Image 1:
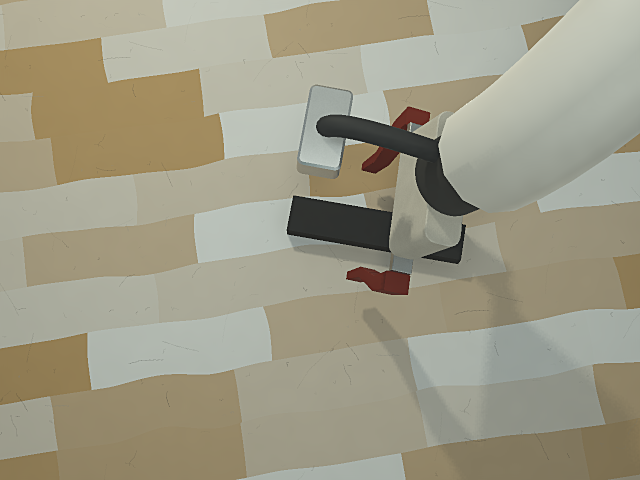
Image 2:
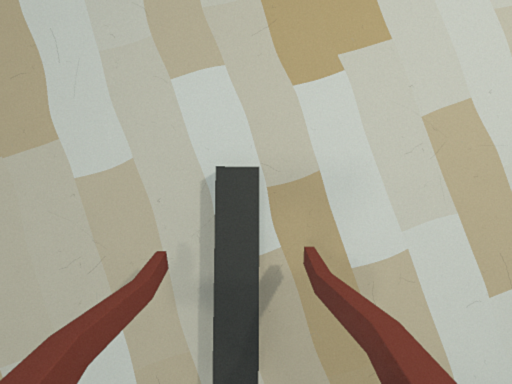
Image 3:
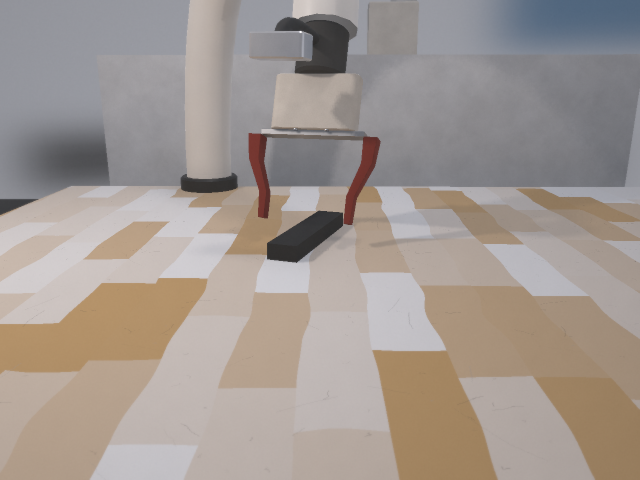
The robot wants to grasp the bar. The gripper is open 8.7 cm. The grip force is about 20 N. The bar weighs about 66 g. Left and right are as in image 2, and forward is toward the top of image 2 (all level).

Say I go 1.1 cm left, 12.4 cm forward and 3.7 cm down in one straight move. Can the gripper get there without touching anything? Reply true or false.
false
